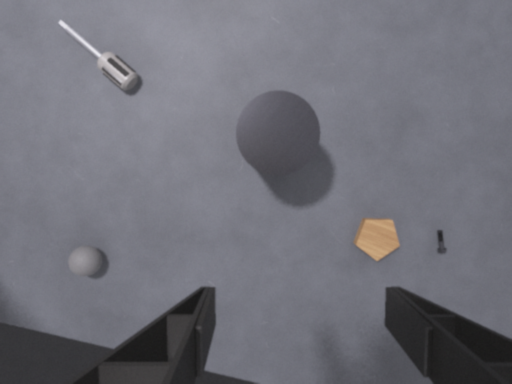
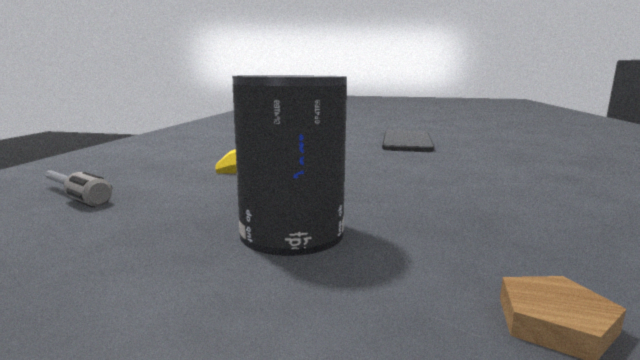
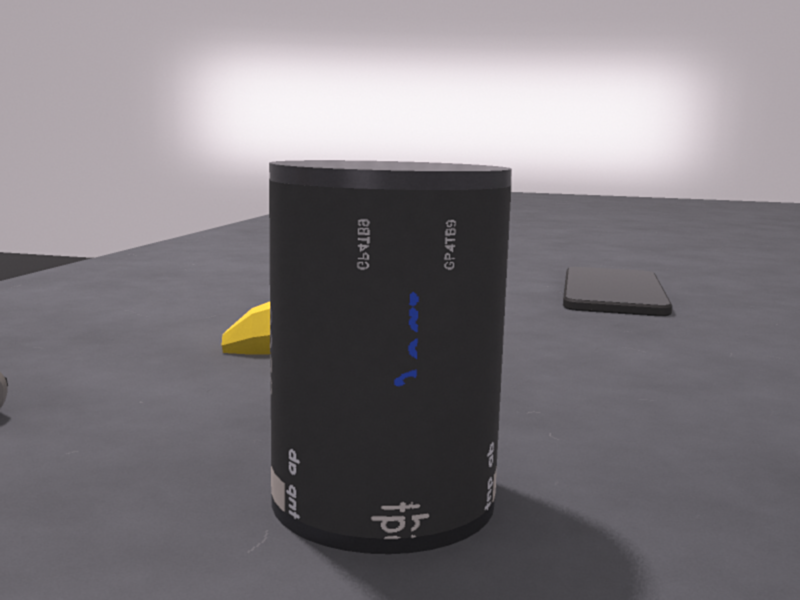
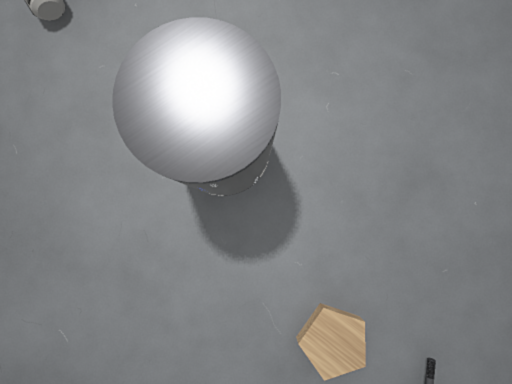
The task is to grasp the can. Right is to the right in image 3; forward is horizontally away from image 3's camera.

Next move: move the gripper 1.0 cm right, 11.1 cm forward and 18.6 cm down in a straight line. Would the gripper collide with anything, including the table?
No.
